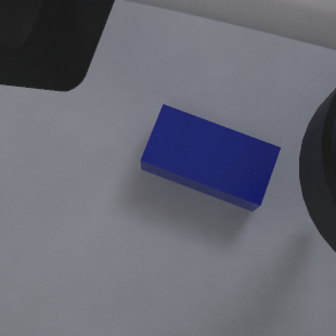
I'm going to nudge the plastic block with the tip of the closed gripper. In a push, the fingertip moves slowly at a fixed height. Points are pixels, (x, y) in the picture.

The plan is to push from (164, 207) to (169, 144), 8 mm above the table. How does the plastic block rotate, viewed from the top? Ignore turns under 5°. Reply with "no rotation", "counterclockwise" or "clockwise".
clockwise
